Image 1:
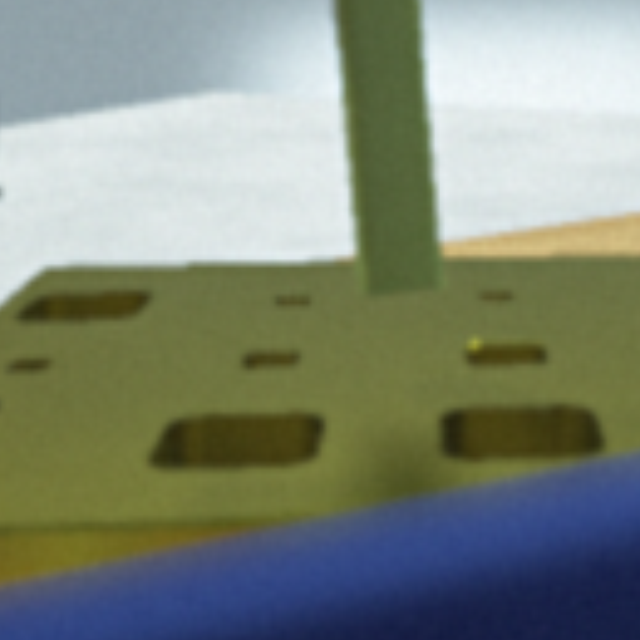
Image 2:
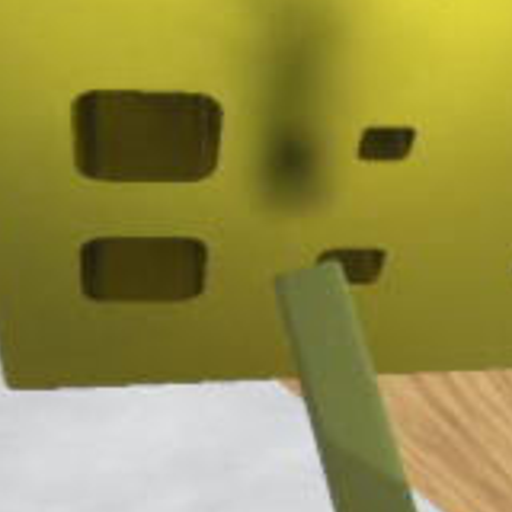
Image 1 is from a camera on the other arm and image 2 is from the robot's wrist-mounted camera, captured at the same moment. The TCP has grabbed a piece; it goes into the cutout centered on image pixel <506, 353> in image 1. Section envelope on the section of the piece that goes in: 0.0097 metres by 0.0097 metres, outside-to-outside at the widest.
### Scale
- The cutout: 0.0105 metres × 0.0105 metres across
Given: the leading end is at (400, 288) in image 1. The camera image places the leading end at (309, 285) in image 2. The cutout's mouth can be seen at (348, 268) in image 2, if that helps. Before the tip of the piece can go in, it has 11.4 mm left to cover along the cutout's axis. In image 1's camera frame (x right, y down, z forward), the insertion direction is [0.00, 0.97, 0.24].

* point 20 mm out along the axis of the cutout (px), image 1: (504, 203)
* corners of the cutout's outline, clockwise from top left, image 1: (465, 343), (543, 341), (549, 364), (467, 366)
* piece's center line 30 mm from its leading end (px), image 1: (379, 41)
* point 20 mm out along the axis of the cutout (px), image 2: (365, 381)
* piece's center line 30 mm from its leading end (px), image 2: (364, 477)
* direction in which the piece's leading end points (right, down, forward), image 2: [-0.31, -0.82, 0.48]
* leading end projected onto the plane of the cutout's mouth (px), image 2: (300, 218)
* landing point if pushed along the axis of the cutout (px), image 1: (403, 377)
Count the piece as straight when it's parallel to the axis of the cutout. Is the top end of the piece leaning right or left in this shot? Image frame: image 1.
Left.
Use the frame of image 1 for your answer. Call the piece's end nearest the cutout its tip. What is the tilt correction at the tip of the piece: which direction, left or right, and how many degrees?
Left, 3°
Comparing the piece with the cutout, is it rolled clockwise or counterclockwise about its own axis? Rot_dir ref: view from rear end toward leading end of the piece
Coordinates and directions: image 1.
counterclockwise
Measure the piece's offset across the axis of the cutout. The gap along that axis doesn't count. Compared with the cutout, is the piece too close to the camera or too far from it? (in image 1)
Too close
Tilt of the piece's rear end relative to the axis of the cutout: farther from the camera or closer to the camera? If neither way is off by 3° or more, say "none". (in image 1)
farther
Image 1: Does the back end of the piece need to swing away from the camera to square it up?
No
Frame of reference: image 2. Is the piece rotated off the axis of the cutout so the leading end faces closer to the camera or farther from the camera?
farther
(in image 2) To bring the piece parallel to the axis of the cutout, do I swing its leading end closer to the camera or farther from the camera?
closer
